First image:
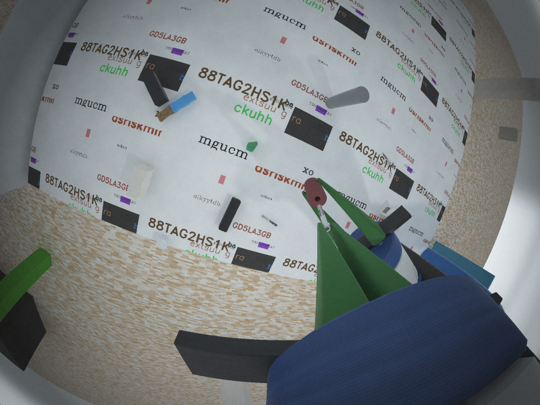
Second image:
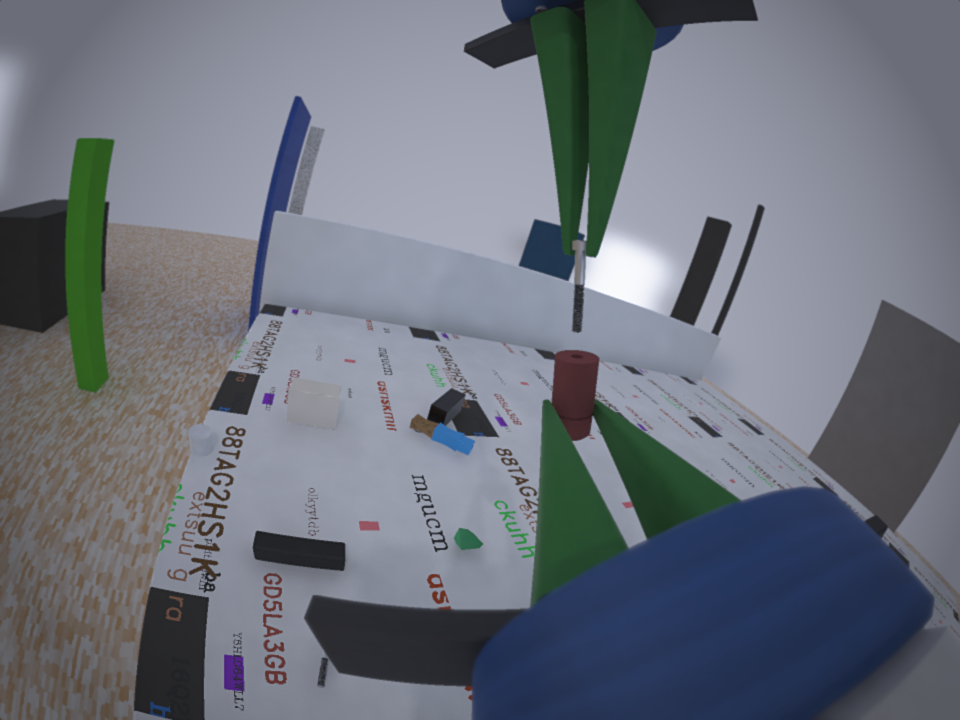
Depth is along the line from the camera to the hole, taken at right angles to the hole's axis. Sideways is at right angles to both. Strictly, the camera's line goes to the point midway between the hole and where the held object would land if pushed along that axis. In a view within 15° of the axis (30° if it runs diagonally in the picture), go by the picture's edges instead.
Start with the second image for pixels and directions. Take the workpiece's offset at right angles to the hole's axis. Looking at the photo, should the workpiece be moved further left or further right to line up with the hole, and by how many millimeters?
Further right, 0.9 mm
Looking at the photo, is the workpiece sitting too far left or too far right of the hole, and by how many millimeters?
Too far left, 0.9 mm
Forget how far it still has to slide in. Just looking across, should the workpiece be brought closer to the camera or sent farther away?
farther away
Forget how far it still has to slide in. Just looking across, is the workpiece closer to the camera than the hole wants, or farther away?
closer
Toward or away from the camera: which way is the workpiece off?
Toward the camera
